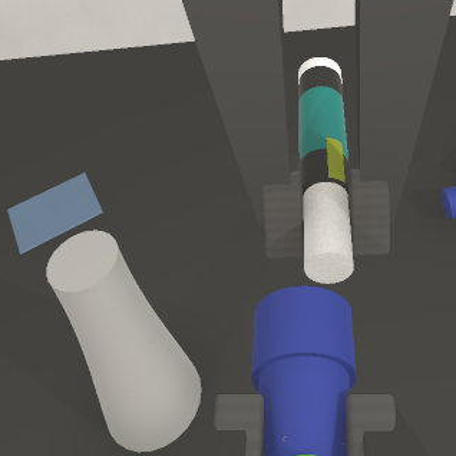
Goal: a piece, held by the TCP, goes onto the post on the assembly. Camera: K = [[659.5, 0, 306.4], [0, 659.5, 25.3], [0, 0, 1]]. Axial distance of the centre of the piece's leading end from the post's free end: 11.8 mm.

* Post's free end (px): (328, 268)
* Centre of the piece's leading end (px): (302, 312)
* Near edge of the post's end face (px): (328, 252)
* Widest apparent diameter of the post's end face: 49 px
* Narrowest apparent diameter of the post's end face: 31 px
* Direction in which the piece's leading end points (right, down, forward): [-0.02, -0.59, 0.81]
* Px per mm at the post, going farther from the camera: 2.9
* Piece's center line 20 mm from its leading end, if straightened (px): (303, 416)
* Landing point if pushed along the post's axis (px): (302, 262)

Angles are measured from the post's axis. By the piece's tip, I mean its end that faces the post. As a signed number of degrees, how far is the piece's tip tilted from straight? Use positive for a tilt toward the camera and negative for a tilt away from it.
+2°

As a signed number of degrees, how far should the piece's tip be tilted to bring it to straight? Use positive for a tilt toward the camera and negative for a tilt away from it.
-2°

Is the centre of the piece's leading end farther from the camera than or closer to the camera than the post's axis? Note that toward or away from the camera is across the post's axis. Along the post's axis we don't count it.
Closer

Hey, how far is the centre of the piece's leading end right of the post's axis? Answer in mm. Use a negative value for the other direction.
-6

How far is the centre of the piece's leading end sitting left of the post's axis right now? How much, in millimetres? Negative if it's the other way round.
6
